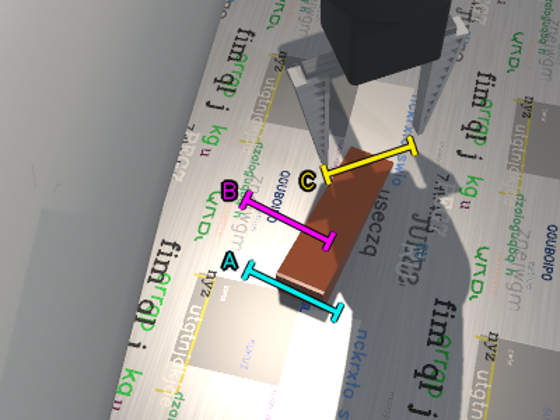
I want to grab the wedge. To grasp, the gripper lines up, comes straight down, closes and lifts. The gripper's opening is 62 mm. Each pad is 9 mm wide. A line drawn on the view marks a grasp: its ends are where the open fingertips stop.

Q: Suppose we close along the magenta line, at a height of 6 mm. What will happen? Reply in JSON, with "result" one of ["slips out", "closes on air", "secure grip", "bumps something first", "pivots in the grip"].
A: {"result": "bumps something first"}
